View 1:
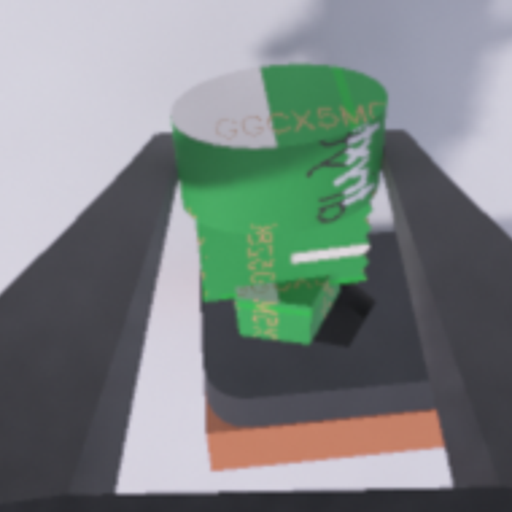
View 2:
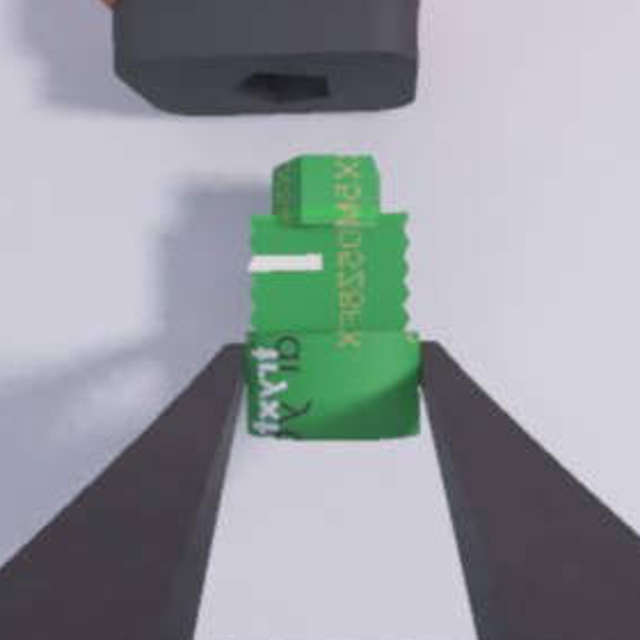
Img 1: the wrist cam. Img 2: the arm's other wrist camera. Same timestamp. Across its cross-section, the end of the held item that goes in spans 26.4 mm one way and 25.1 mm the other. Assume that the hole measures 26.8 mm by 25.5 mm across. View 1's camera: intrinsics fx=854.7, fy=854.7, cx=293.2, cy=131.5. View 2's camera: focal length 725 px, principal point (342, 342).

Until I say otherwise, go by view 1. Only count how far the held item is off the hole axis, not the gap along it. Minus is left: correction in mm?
10.8 mm

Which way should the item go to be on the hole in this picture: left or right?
right

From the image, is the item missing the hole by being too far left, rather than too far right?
Yes

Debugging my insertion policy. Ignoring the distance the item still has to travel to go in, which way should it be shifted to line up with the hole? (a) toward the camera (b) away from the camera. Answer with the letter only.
b

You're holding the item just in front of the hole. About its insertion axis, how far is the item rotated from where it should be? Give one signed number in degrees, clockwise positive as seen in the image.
-3°

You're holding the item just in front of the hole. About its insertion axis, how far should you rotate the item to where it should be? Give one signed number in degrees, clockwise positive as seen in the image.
+3°
